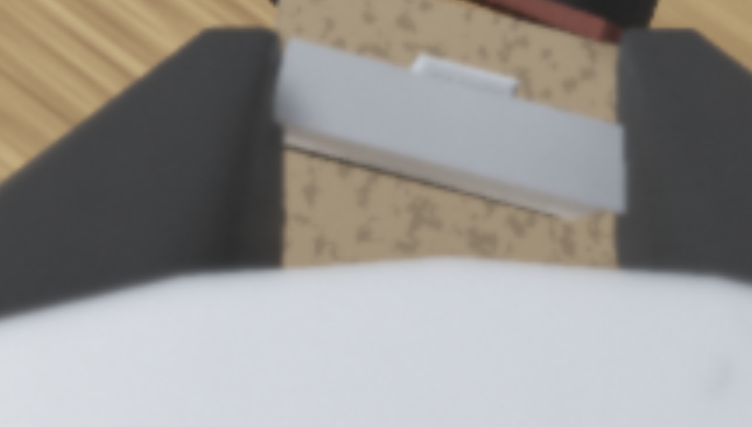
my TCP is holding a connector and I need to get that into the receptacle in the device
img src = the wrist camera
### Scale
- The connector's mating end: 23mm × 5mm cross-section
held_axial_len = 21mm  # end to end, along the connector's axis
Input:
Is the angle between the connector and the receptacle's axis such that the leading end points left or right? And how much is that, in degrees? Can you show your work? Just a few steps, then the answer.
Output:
Leading end at [432, 147]
20 mm back along its center line: [454, 126]
If it were straight, that would be at [437, 147]
The difference has a component of 17.2 px right
At about 14.89 px/mm, that's 17.2 / 14.89 = 1.2 mm
Its rear end leans asin(1.2 / 20) = 3° that way, so its leading end points left
So: left, 3°

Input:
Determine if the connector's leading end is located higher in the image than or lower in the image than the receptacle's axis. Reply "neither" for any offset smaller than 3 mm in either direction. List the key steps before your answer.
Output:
Leading end at [432, 147], receptacle at [431, 150]
Gap along the axis ≈ 21.4 mm
Pushed straight in, it lands at [427, 147]
Its miss has a component of 2.9 px up in the image
Scale that way ≈ 12.16 px/mm
Offset = 2.9 / 12.16 = 0.2 mm
So: neither

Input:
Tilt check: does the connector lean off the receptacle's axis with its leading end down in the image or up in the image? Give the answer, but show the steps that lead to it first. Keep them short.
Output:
Leading end at [432, 147]
20 mm back along its center line: [454, 126]
If it were straight, that would be at [437, 147]
The difference has a component of 20.7 px up in the image
At about 15.18 px/mm, that's 20.7 / 15.18 = 1.4 mm
Its rear end leans asin(1.4 / 20) = 4° that way, so its leading end points down in the image
So: down

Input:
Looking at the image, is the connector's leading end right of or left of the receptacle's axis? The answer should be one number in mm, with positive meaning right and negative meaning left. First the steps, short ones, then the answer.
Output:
Leading end at [432, 147], receptacle at [431, 150]
Gap along the axis ≈ 21.4 mm
Pushed straight in, it lands at [427, 147]
Its miss has a component of 3.8 px left
Scale that way ≈ 11.92 px/mm
Offset = 3.8 / 11.92 = 0.3 mm
So: -0.3

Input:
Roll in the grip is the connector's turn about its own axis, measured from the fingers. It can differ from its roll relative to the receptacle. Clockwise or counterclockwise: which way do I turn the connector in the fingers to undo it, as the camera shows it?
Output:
counterclockwise

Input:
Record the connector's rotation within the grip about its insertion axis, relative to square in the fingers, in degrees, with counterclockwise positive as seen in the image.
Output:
-14°

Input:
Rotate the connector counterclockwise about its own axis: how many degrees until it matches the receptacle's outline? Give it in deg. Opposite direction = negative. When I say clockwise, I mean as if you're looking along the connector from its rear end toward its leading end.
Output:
1

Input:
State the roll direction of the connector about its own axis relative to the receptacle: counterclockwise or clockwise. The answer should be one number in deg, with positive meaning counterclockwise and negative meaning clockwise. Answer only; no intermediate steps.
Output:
-1

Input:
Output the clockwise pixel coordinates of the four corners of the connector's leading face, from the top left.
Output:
[293, 75], [587, 154], [571, 219], [275, 140]

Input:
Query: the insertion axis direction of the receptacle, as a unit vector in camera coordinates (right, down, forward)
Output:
[-0.02, 0.20, 0.98]

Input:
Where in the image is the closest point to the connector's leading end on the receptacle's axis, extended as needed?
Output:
[436, 150]
